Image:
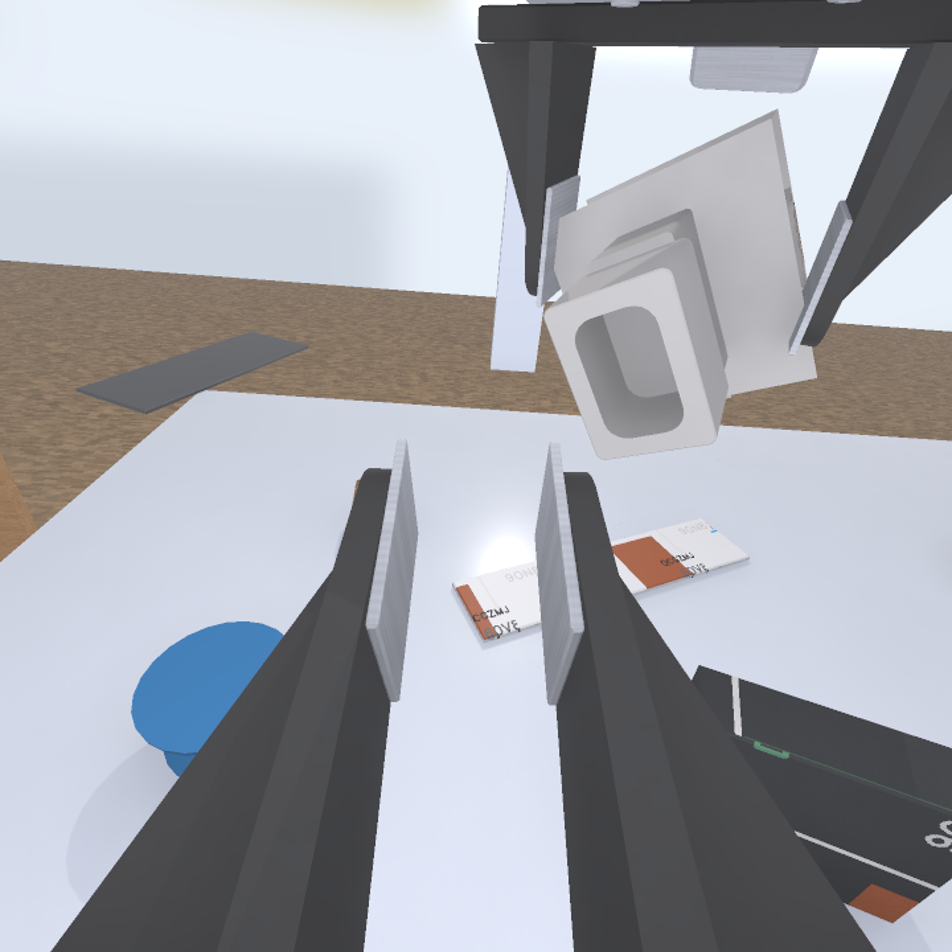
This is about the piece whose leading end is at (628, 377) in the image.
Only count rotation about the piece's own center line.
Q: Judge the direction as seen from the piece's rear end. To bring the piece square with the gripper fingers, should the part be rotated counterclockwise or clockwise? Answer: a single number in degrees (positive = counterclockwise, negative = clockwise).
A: 29
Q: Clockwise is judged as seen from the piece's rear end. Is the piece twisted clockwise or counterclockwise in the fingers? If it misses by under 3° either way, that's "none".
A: clockwise
